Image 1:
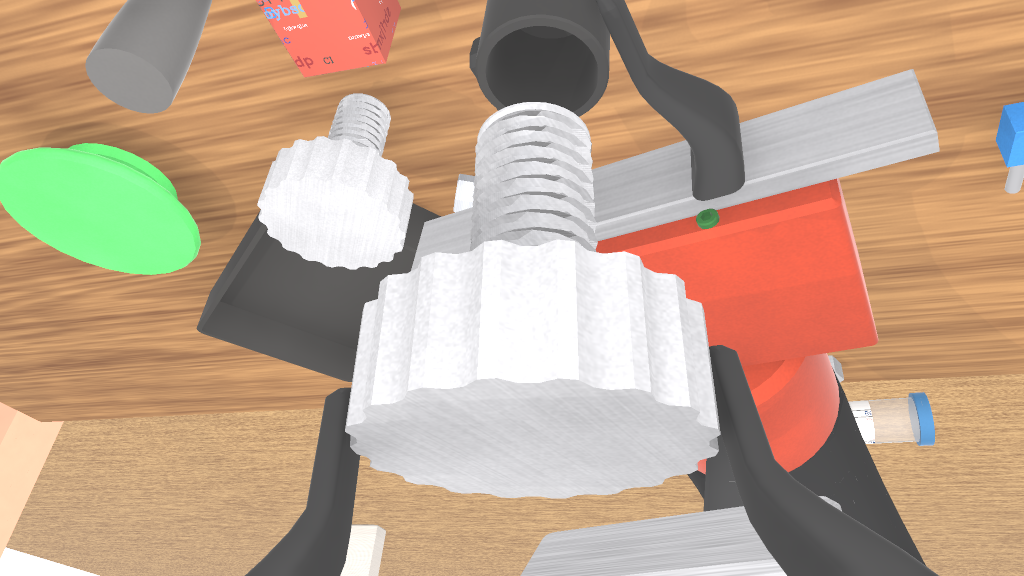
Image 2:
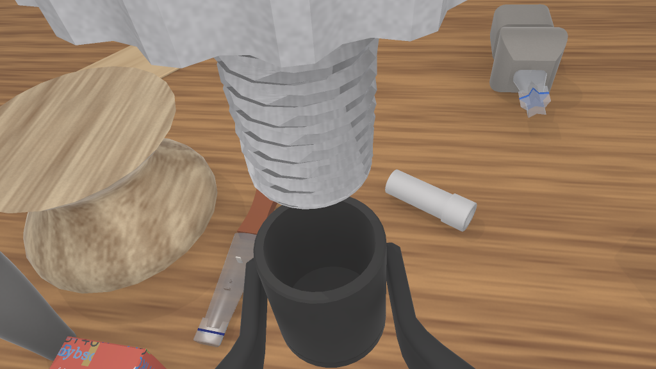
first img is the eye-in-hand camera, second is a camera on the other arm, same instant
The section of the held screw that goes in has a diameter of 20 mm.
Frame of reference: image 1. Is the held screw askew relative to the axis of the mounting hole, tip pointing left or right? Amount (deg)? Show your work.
Tip at (533, 141)
50 mm back along its center line: (531, 422)
If it were straight, that would be at (505, 411)
The difference has a component of 27.9 px right
At about 7.59 px/mm, that's 27.9 / 7.59 = 3.7 mm
Its back end leans asin(3.7 / 50) = 4° that way, so its tip points left
Answer: Left, 4 degrees
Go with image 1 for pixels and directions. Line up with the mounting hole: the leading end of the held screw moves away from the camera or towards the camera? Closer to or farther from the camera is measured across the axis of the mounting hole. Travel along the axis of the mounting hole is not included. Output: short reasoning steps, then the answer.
Image 1: tip at (533, 141), mounting hole at (541, 75)
Image 2: tip at (311, 161), mounting hole at (319, 241)
Let g be the gap along the axis, d the offset away from image 1's camera, and s the offset to the right in image 1
s ≈ -0.2 mm
In image 1 it looks 10.8 mm out along the axis: 0.63 g + 0.78 d = 10.8
In image 2 it looks 12.7 mm out along the axis: 0.58 g - 0.64 d - 0.5 s = 12.7
Solving: g = 19.6 mm, d = -2.0 mm
Answer: Away
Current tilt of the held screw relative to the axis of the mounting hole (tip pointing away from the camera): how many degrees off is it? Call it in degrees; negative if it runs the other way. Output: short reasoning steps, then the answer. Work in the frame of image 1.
If it were straight, the held screw would be seen about 44° from end-on
It's seen about 47° from end-on
Its back end leans 47 - 44 = 3° away from the camera, so its tip points towards the camera
Answer: -3
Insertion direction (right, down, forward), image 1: [0.09, -0.82, 0.56]
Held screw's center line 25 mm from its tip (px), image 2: (292, 19)
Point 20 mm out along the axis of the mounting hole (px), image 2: (305, 166)
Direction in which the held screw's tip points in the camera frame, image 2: [0.05, 0.61, 0.79]
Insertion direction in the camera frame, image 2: [0.09, 0.67, 0.73]
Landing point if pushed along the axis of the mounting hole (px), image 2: (323, 233)
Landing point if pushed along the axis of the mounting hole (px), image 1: (541, 67)
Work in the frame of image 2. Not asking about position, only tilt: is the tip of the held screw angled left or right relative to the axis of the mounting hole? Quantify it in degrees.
Left, 1 degree
